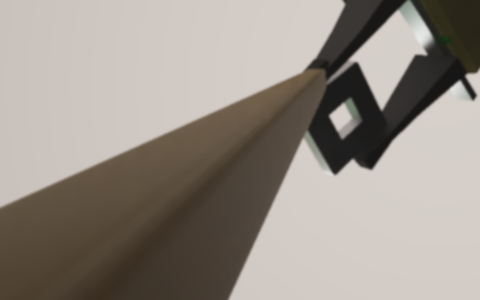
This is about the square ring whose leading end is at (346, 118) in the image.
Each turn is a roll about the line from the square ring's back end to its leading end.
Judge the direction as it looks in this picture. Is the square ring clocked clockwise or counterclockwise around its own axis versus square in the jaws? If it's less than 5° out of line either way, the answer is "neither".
Clockwise
